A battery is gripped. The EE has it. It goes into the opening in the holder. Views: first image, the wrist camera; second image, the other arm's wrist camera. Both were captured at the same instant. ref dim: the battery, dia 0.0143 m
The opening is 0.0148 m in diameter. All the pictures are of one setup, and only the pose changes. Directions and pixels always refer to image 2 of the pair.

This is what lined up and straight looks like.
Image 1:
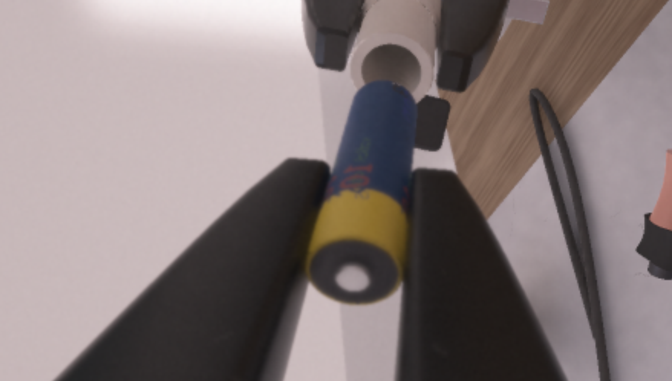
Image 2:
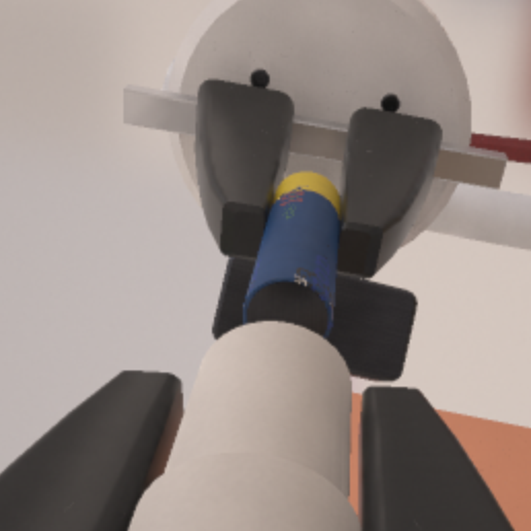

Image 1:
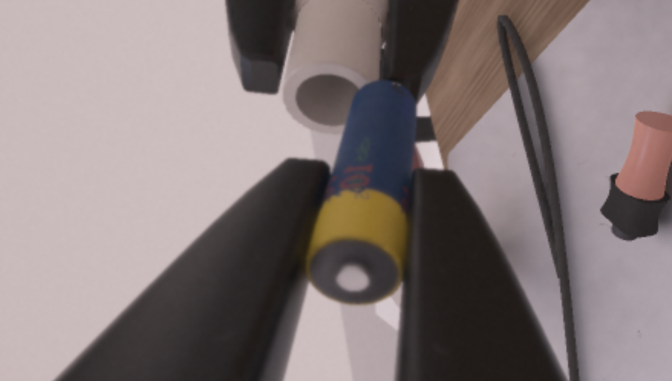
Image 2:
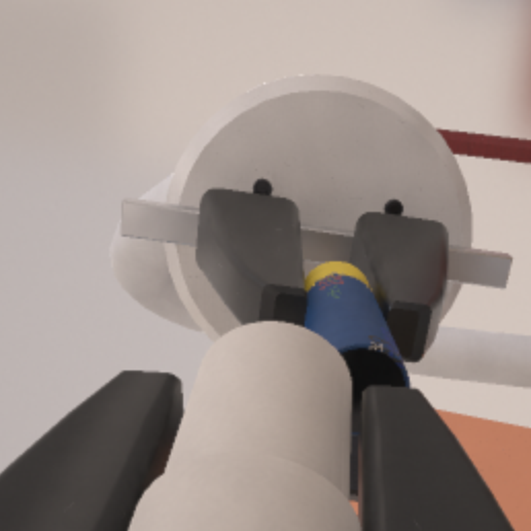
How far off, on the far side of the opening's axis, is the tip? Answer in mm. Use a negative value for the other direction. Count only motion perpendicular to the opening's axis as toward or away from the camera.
1.3
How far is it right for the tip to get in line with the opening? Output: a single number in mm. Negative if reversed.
-11.9

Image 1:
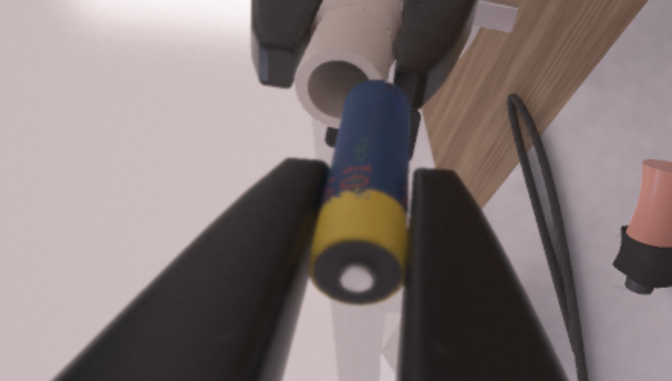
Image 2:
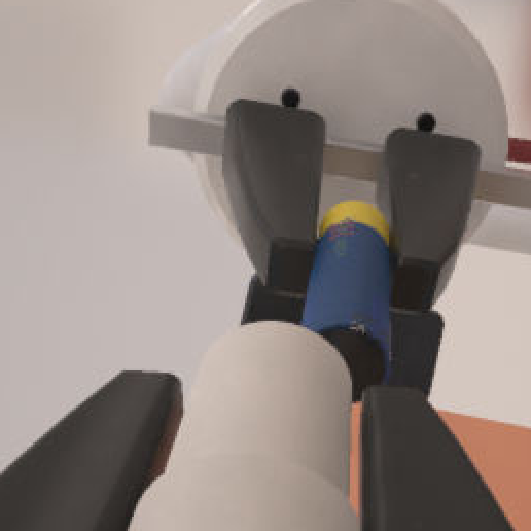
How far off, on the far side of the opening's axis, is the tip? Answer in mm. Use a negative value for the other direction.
1.0
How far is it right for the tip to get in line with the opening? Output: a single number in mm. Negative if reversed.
-9.2

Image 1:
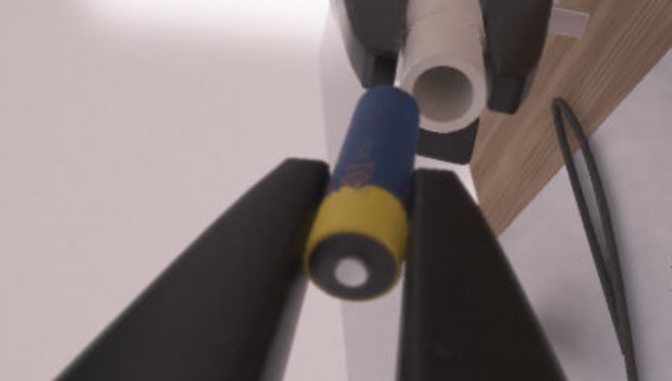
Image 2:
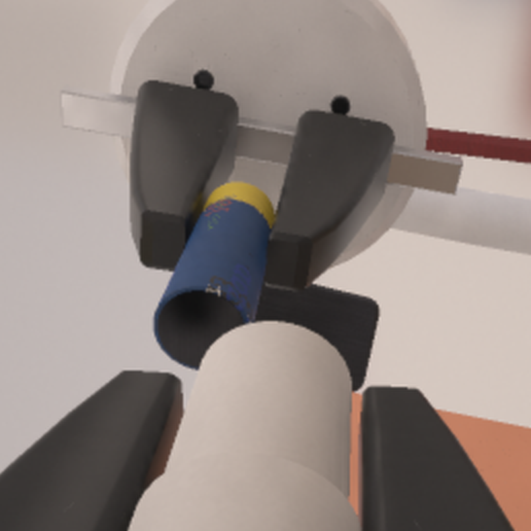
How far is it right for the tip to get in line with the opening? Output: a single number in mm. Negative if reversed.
12.0
